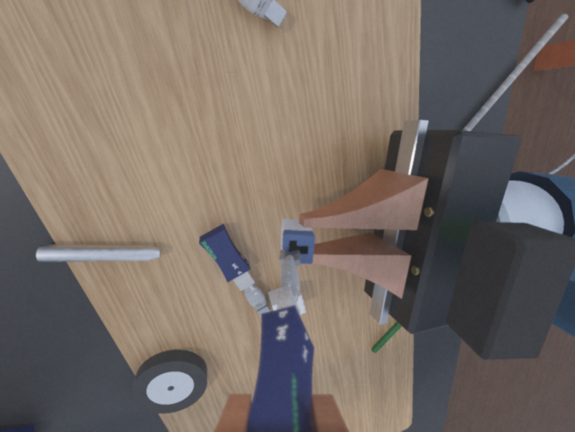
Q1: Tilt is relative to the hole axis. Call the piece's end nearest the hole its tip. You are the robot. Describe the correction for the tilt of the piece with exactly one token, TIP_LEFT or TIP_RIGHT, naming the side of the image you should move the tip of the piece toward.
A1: TIP_LEFT
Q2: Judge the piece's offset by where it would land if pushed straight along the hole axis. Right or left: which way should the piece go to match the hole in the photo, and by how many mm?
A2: Right, 3.6 mm
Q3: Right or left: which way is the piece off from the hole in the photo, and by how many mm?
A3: Left, 3.6 mm
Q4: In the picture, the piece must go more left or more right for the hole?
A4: More right
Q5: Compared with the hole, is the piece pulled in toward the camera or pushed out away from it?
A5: Pushed out
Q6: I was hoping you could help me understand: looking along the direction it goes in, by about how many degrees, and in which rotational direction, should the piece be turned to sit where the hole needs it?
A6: 24° clockwise
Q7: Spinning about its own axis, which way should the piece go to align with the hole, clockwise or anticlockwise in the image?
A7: It should go clockwise.
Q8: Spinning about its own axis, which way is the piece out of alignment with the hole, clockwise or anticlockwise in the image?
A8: It's out anticlockwise.
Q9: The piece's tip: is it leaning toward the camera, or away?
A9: toward
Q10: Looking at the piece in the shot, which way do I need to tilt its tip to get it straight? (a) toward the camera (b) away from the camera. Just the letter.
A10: b
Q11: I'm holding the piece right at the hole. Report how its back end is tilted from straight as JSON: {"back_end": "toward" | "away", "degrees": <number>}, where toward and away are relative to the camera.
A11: {"back_end": "away", "degrees": 5}
